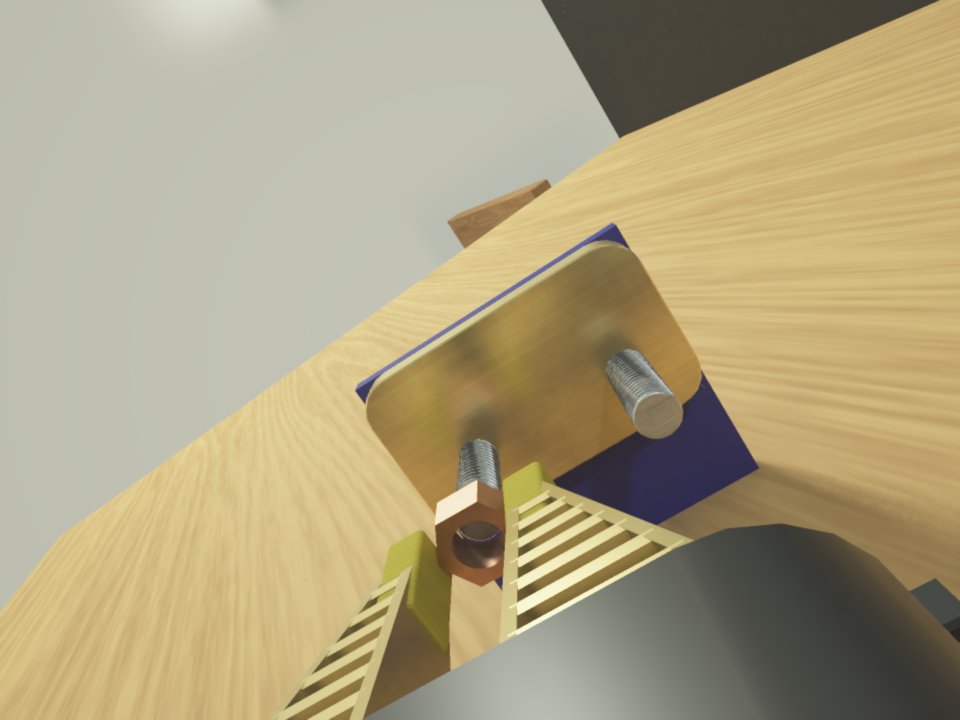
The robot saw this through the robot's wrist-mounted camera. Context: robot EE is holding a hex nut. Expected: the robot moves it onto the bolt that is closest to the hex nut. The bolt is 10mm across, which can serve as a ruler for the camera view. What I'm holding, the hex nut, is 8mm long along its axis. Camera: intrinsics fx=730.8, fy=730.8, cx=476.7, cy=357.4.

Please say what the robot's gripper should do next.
It's lined up and straight, so guide it straight on.
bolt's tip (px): (479, 520)
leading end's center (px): (479, 521)
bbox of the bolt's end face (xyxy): [455, 498, 503, 541]
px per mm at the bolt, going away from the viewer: 4.5
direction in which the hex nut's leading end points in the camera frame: [0.01, -0.31, 0.95]
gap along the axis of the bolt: 0 mm
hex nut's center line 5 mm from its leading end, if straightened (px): (479, 534)
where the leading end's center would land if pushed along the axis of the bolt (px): (479, 520)
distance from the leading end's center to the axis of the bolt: 0 mm
